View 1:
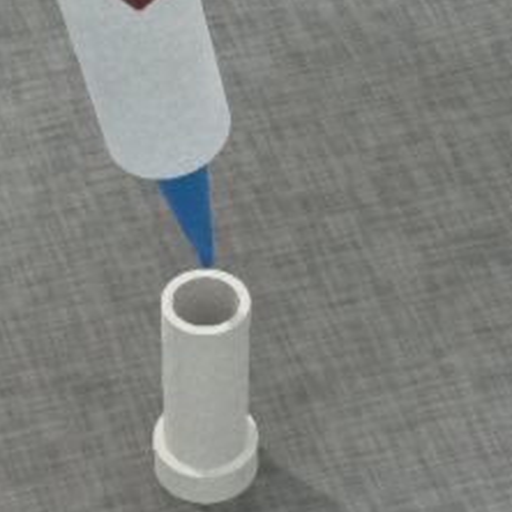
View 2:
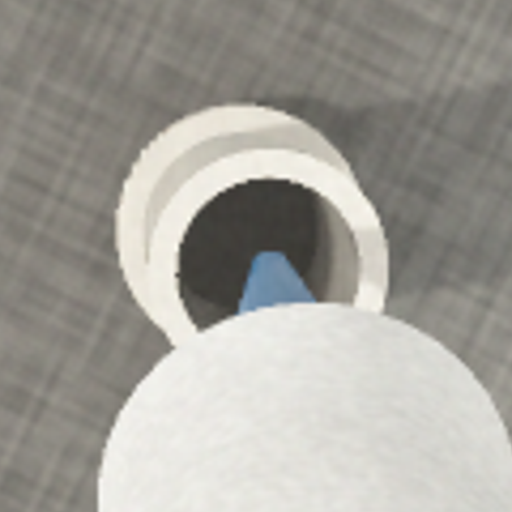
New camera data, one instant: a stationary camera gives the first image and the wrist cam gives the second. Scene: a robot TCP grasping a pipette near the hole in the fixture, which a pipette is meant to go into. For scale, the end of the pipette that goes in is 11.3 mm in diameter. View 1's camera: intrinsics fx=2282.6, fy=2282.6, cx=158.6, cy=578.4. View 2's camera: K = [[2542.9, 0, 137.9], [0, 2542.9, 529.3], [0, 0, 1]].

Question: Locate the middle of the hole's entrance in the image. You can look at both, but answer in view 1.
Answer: (205, 301)
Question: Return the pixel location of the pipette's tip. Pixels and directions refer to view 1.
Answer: (207, 262)
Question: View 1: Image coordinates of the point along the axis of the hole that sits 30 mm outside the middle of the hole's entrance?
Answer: (205, 173)
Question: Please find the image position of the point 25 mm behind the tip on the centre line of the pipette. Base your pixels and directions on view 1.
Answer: (180, 171)
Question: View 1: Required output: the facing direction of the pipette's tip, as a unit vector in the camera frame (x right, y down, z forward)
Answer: [0.19, 0.46, 0.87]
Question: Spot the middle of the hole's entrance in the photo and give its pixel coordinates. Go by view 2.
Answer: (268, 270)
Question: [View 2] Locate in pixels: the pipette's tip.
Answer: (270, 268)
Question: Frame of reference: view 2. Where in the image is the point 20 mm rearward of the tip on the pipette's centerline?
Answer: (288, 383)
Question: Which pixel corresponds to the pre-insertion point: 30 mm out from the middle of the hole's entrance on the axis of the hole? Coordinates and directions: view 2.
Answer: (301, 318)
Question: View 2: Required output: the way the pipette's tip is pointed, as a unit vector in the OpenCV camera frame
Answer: [0.00, -0.40, 0.92]
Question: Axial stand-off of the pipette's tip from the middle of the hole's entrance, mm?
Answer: 8.7 mm
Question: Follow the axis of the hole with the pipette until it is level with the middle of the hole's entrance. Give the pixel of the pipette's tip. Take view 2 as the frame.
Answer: (262, 257)
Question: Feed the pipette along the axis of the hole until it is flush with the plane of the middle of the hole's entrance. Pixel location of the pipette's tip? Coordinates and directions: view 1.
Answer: (207, 298)
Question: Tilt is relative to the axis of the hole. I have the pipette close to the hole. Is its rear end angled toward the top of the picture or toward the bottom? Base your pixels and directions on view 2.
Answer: Bottom
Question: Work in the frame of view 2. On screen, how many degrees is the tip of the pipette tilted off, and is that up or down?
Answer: 13°, up
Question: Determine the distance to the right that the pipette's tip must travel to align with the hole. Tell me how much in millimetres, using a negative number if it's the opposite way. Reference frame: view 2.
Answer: 0.4
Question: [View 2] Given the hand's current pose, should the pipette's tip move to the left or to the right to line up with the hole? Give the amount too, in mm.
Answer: 0.4 mm right
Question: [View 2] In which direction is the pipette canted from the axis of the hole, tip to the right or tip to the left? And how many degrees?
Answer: 0°
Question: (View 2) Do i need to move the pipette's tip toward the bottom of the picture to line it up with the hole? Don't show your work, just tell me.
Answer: Yes
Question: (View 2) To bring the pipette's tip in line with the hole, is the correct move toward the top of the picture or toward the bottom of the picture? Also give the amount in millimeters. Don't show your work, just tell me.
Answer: 0.9 mm down
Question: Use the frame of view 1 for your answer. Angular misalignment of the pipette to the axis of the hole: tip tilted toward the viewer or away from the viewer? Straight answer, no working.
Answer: Away
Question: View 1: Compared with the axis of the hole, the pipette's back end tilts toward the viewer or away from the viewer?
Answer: Toward
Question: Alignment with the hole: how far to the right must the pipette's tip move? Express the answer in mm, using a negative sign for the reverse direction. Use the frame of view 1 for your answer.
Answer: -0.4
